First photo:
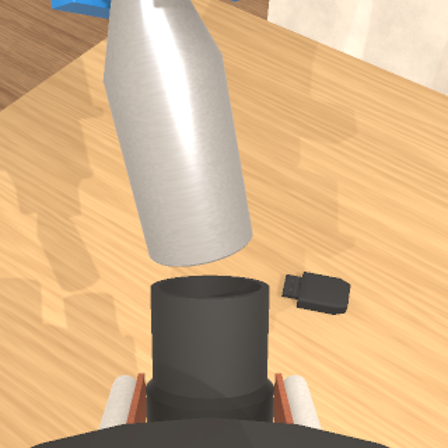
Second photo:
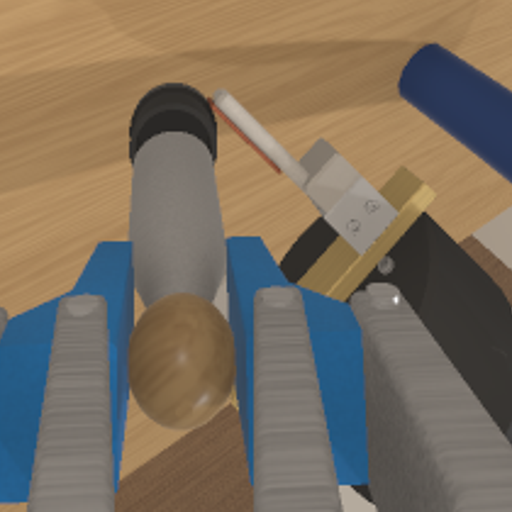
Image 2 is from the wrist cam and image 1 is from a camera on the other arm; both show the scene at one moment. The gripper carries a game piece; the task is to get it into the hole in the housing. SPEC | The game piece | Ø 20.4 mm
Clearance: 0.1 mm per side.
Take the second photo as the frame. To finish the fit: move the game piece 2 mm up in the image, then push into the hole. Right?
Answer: No. Tilt the game piece's tail end 18 degrees up in the image, pivoting on its leading end. Then make that move, and guide it straight in.
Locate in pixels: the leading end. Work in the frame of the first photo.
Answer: (201, 245)
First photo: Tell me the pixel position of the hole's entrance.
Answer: (209, 285)
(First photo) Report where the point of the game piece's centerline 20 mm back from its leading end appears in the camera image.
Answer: (178, 140)
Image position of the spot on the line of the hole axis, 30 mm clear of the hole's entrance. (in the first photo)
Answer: (209, 127)
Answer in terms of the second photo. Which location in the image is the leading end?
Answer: (173, 167)
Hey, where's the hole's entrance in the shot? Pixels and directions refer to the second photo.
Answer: (173, 148)
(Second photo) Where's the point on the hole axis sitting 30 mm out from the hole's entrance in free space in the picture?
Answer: (172, 183)
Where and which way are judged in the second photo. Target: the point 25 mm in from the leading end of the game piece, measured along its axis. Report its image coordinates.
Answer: (176, 235)
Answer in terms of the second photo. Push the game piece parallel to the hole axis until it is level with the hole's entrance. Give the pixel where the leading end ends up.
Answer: (173, 158)
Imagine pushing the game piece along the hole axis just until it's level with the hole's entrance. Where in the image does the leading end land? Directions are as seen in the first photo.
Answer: (201, 287)
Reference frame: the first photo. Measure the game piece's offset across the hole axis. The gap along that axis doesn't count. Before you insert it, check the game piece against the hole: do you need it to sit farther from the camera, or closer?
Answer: Farther
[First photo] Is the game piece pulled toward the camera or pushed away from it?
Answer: pulled
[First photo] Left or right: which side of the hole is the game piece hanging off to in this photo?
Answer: left
